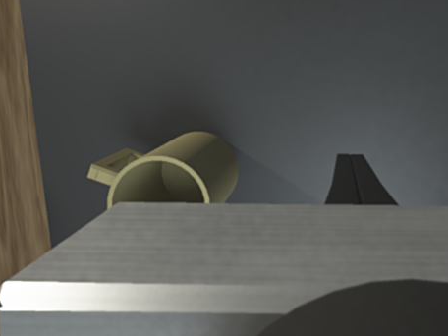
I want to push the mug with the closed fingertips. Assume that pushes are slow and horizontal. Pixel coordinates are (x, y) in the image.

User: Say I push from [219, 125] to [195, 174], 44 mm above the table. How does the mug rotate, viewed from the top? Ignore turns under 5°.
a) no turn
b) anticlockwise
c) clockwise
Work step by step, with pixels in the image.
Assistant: In the image, it goes mostly down.
The center of mass is at [178, 180]. Projected to the push's height, it's at [172, 185].
The push's line passes right of the center of mass.
Pushing down, right of the center of mass, turns it clockwise.
Answer: c
